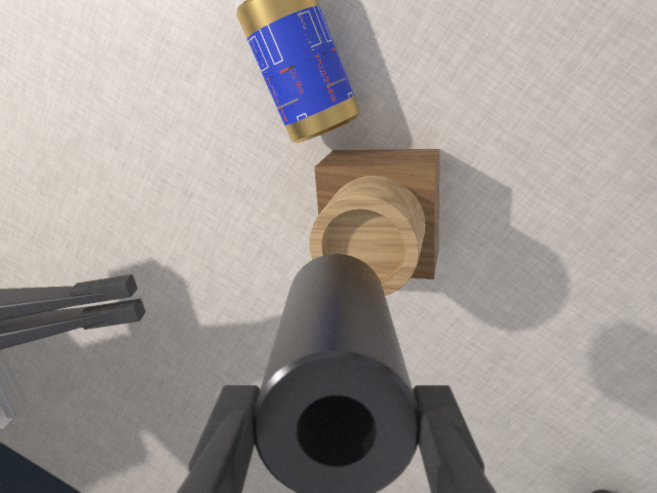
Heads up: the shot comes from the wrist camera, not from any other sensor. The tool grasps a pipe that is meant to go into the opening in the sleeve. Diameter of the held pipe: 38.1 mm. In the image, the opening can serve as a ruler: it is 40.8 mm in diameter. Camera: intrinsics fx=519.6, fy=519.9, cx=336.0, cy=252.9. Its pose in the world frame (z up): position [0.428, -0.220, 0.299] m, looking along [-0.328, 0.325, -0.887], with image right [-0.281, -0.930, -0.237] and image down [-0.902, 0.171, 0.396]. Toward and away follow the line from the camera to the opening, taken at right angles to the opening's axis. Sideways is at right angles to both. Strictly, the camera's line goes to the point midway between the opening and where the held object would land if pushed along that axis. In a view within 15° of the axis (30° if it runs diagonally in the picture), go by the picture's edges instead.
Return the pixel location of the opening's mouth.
(362, 249)
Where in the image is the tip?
(336, 300)
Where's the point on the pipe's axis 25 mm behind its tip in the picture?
(336, 322)
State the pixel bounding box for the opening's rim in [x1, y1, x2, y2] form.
[321, 209, 404, 287]
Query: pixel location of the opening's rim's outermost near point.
(380, 213)
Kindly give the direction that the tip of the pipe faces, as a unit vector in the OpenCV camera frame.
[0.00, -0.23, 0.97]
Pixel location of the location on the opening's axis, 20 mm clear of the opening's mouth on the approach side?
(353, 267)
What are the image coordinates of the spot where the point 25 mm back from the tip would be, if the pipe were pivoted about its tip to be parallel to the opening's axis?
(319, 333)
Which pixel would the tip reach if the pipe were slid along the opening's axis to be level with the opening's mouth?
(360, 252)
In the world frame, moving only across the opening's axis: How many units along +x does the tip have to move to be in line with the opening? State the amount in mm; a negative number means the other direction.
1.1
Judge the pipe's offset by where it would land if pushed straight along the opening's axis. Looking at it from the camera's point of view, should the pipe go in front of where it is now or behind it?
front
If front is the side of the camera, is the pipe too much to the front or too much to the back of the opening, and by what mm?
Too much to the back, 1.8 mm.
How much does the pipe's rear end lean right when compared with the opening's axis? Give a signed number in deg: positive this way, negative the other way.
8
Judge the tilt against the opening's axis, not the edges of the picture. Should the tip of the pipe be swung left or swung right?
It should be swung right.
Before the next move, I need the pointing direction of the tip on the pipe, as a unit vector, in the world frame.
[-0.11, 0.28, -0.95]
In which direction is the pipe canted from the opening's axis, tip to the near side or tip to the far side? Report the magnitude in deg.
Far side, 15°
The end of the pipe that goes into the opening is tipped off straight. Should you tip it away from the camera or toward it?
toward
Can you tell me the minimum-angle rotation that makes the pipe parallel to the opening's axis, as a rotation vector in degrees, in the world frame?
[-16, -7, 0]
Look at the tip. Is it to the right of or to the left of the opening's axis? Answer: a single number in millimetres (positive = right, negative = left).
-0.4
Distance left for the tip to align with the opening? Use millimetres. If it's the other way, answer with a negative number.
-0.4
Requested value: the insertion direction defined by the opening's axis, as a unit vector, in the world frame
[0.00, 0.00, -1.00]
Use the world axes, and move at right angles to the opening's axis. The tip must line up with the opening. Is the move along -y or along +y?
-y
